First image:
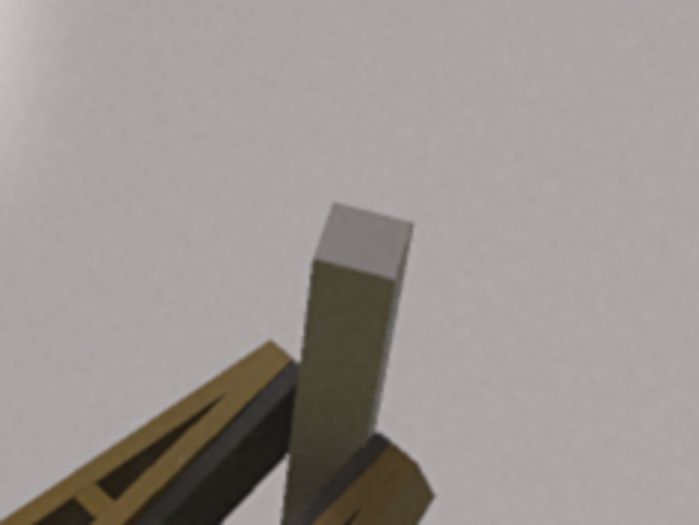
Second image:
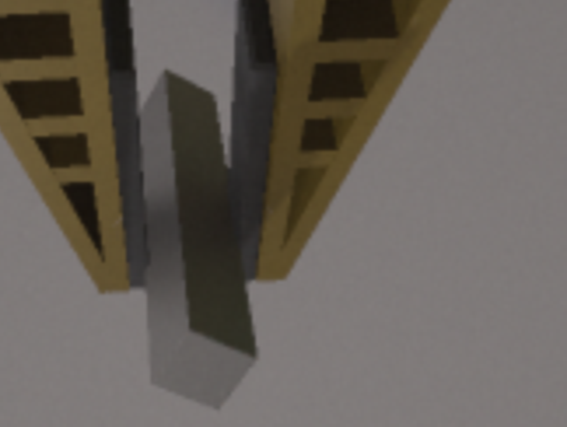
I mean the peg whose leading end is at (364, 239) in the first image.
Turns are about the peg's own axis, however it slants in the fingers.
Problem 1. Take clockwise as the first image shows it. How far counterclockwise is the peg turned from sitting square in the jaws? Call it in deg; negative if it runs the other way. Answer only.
32
